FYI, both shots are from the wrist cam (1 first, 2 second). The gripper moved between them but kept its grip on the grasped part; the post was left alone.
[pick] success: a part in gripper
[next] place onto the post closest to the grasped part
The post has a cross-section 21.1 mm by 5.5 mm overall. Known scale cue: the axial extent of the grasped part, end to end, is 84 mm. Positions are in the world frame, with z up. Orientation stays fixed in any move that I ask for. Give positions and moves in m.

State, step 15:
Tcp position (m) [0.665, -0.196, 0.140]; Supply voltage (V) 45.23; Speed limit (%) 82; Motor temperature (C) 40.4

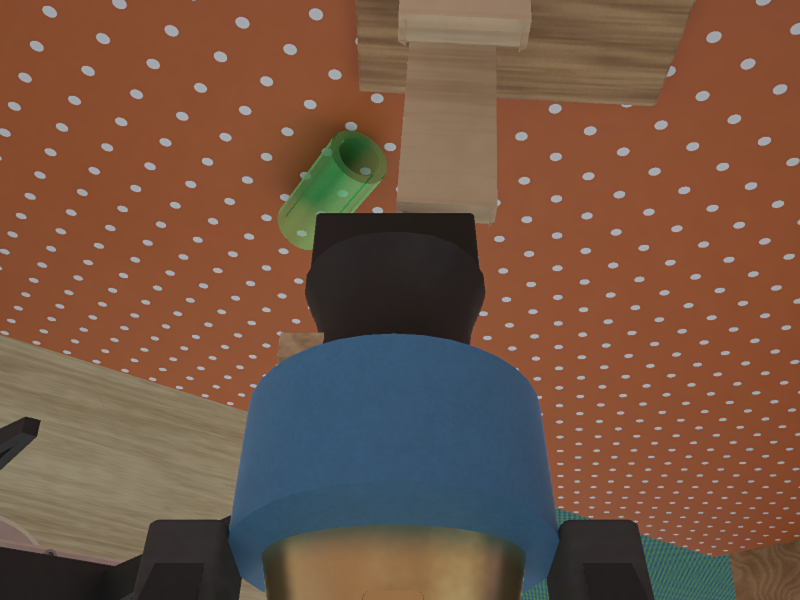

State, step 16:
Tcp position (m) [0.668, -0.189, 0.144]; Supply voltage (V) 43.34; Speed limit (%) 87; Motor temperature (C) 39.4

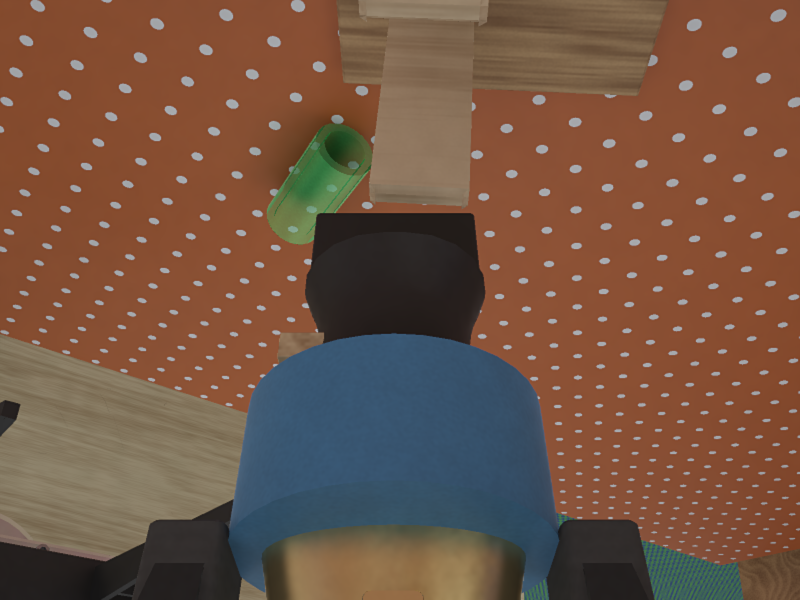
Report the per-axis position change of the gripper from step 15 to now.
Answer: [0.003, 0.007, 0.004]
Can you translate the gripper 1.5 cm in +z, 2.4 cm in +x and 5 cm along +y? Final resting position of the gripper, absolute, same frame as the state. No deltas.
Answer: [0.692, -0.139, 0.159]
